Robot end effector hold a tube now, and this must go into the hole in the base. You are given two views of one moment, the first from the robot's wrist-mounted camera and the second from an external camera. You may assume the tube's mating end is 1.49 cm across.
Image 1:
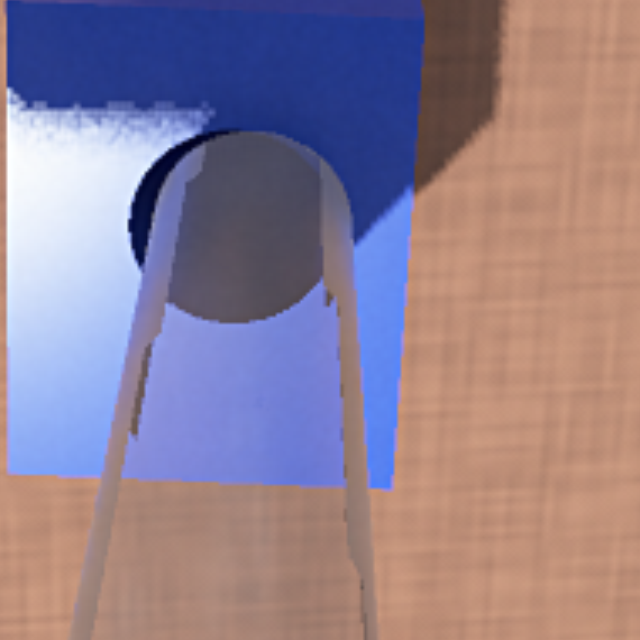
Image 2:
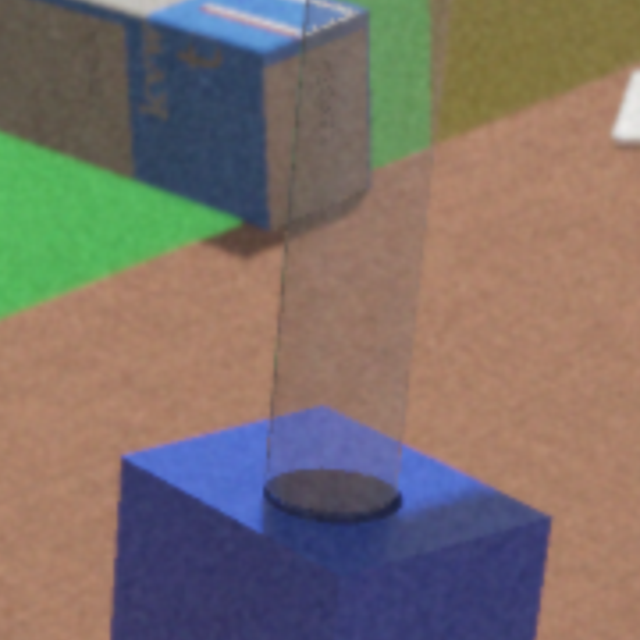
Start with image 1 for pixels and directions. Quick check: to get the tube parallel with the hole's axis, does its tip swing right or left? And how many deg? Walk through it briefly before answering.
Tip at (253, 220)
50 mm back along its center line: (230, 558)
If it were straight, that would be at (230, 558)
The difference has a component of 0.0 px left
At about 19.23 px/mm, that's 0.0 / 19.23 = 0.0 mm
Its tail end leans asin(0.0 / 50) = 0° that way
Final answer: 0 deg
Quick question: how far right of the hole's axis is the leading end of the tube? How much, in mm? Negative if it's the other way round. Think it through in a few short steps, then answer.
Tip at (253, 220), hole at (232, 228)
Gap along the axis ≈ 1.1 mm
Pushed straight in, it lands at (253, 215)
Its miss has a component of 20.4 px right
Scale that way ≈ 13.08 px/mm
Offset = 20.4 / 13.08 = 1.6 mm
Final answer: +1.6
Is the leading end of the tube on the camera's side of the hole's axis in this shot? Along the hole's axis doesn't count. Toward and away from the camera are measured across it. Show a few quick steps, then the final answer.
Image 1: tip at (253, 220), hole at (232, 228)
Image 2: tip at (329, 493), hole at (332, 495)
Let g be the gap along the axis, d the offset away from image 1's camera, and s the offset to the right in image 1
s ≈ 1.6 mm
In image 1 it looks -0.8 mm out along the axis: 0.36 g + 0.93 d - 0.01 s = -0.8
In image 2 it looks 0.2 mm out along the axis: 0.92 g + 0.3 d - 0.26 s = 0.2
Solving: g = 1.1 mm, d = -1.3 mm
Final answer: Yes
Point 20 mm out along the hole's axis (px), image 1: (222, 334)
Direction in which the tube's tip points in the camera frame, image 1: [0.00, -0.34, 0.94]
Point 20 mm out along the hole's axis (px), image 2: (348, 331)
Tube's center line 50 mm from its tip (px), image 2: (371, 60)
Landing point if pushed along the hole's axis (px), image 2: (328, 502)
